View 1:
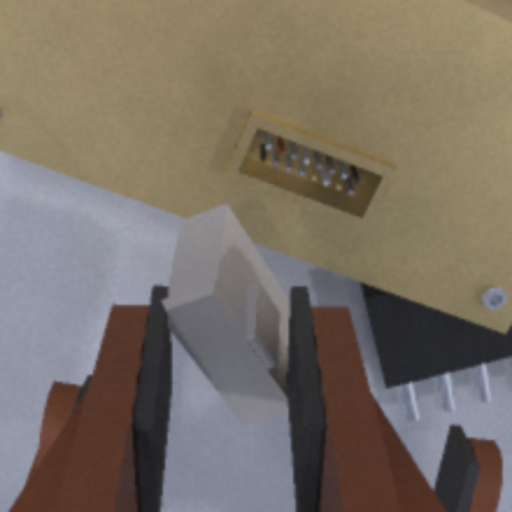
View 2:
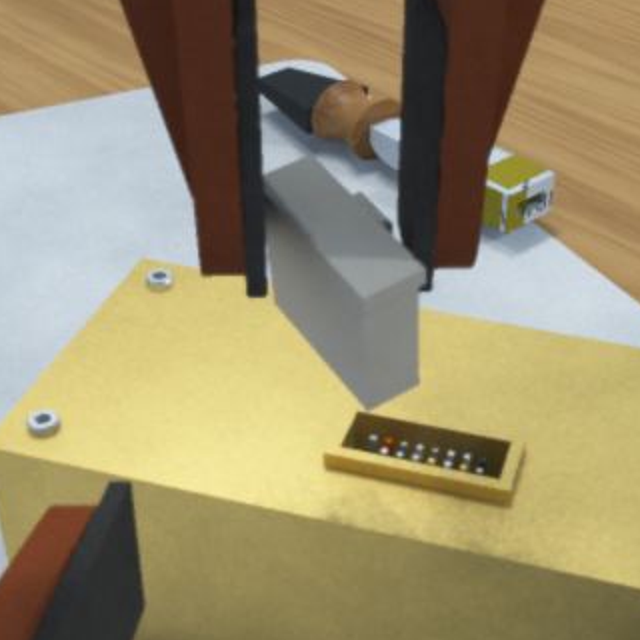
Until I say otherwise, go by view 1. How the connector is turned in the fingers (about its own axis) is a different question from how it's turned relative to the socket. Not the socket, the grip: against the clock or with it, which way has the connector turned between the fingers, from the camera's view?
against

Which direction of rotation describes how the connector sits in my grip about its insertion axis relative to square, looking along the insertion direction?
Counterclockwise

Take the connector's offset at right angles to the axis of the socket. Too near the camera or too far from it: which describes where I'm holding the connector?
Too far from it.

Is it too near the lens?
No

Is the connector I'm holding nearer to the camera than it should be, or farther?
It's farther than it should be.

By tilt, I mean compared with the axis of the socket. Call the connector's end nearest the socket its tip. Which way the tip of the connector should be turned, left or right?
It should be turned to the left.

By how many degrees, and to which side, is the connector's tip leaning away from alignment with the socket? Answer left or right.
5 degrees, right

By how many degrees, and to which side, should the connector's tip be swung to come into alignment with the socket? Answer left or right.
5 degrees, left

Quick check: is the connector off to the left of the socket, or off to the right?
It's off to the left.

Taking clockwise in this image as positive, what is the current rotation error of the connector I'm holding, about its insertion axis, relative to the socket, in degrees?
+40°

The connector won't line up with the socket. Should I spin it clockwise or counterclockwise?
Spin it 40° counterclockwise.

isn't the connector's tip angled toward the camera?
yes

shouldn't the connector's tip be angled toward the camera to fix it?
no
